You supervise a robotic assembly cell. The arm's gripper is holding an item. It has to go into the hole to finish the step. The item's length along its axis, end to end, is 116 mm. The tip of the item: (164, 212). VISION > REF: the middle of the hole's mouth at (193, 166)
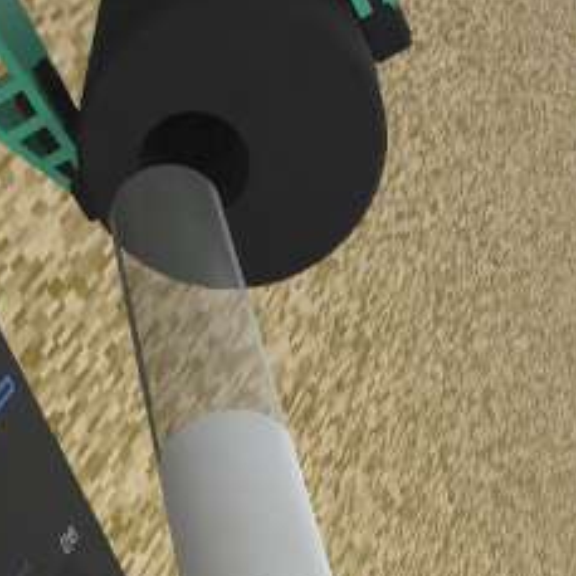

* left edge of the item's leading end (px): (114, 213)
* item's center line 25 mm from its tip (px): (188, 308)
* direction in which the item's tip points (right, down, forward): [-0.15, -0.75, 0.64]
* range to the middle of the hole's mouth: 24.0 cm
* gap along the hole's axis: 21.2 mm
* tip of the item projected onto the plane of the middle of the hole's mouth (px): (169, 152)
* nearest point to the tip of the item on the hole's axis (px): (190, 227)

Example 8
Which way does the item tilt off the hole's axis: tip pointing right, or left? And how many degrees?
10° left

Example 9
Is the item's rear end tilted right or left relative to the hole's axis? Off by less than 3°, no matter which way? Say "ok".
right

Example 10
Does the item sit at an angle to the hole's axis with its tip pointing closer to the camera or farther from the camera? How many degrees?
5° closer

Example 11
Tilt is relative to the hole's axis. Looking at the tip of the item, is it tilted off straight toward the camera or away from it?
Toward

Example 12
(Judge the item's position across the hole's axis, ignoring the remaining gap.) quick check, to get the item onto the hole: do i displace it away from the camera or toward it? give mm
away from the camera, 2.2 mm

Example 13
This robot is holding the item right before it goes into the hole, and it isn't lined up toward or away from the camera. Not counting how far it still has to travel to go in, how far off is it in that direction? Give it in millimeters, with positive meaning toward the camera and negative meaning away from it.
+2.2 mm
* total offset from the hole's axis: 4.9 mm
